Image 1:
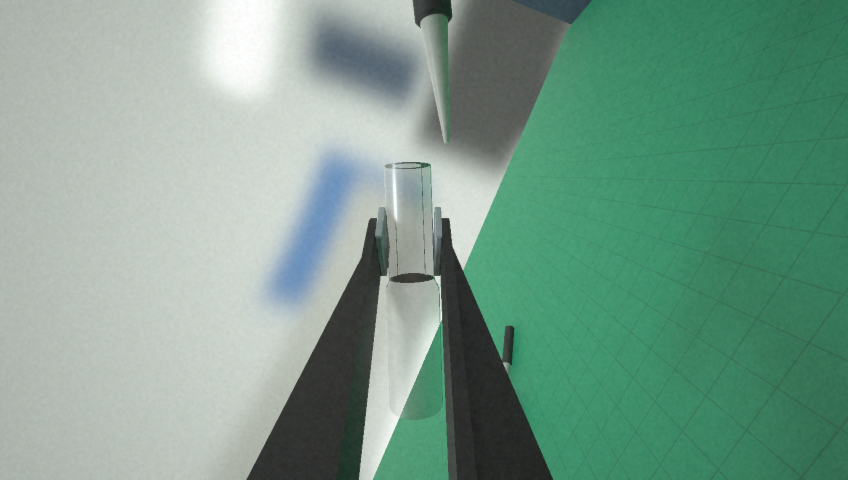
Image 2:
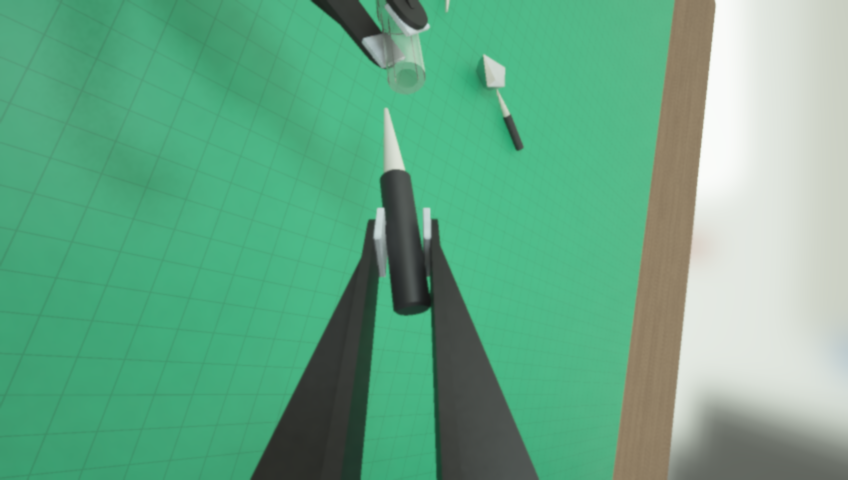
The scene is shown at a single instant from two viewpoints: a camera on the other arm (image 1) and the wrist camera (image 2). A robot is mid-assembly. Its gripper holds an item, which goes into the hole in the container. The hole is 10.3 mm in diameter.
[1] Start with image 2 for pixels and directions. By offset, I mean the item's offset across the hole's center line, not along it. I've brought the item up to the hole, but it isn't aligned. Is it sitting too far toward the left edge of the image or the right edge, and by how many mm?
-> The left edge, 11.0 mm

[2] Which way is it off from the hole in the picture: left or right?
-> Left

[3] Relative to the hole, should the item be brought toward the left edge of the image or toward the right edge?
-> It should be brought toward the right edge.

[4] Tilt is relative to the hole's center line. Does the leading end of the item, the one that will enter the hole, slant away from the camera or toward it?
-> away

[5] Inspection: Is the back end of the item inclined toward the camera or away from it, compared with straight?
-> The back end is inclined 5° toward the camera.

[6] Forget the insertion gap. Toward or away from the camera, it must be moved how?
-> Toward the camera

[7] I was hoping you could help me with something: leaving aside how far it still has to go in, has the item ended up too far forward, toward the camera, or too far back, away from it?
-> back
